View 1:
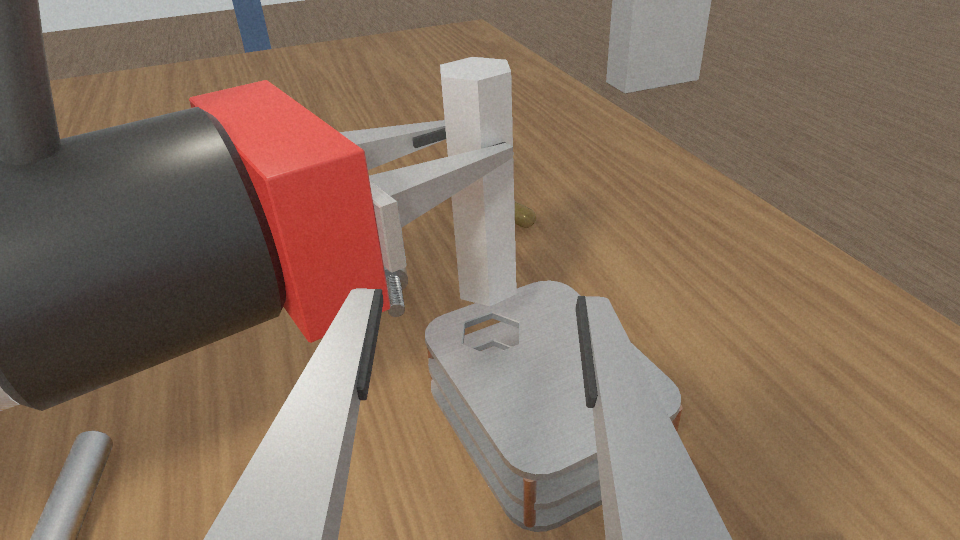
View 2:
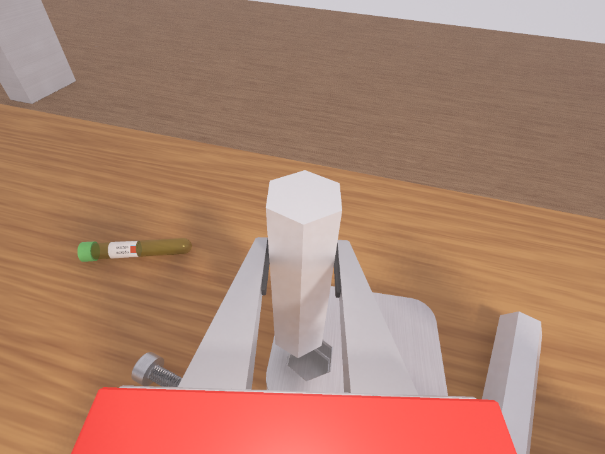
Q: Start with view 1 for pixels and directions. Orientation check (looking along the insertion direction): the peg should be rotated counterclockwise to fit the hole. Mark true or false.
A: False

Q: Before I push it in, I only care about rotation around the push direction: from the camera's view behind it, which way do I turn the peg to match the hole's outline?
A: Clockwise

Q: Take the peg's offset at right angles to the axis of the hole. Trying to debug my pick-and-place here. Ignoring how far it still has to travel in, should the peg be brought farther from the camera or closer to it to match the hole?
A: Closer

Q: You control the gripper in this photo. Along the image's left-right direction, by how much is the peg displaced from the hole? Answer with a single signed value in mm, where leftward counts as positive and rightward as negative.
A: +1 mm
